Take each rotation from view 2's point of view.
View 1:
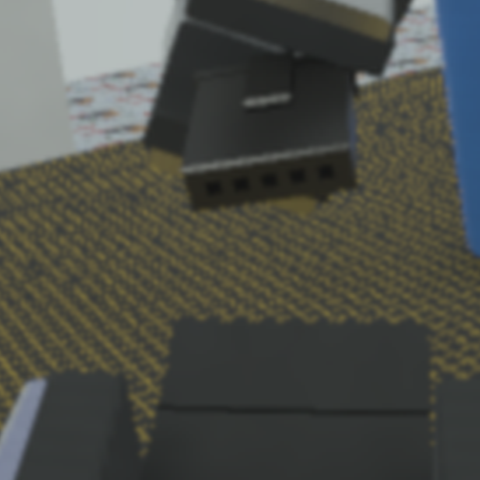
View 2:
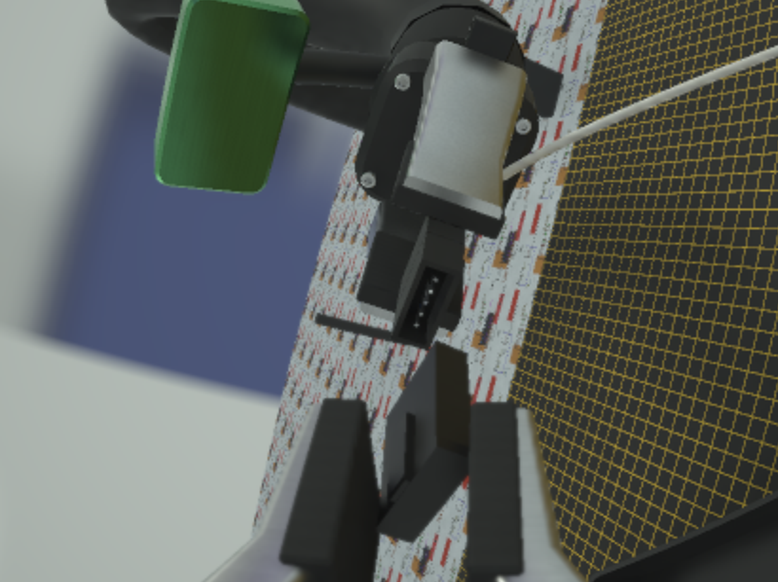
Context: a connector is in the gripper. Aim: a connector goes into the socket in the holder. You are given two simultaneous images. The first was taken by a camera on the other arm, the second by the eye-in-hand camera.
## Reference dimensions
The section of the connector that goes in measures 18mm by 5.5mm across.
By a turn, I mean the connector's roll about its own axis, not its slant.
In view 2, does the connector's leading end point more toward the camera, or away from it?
away
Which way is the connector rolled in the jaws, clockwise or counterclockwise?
clockwise
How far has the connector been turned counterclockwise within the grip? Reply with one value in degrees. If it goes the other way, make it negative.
-29.1
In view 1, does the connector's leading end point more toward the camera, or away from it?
toward
